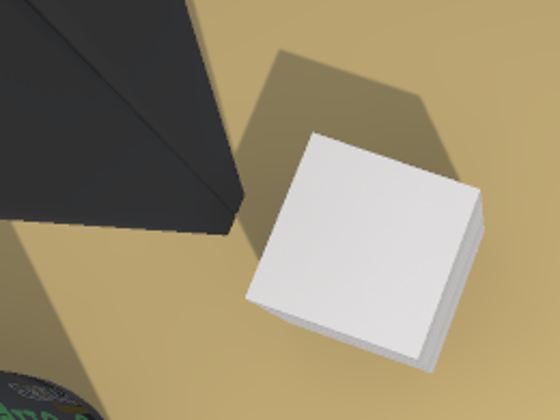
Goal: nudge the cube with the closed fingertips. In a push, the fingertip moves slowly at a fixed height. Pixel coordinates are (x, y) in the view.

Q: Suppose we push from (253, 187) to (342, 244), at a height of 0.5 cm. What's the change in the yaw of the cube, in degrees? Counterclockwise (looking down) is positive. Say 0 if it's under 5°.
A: 0
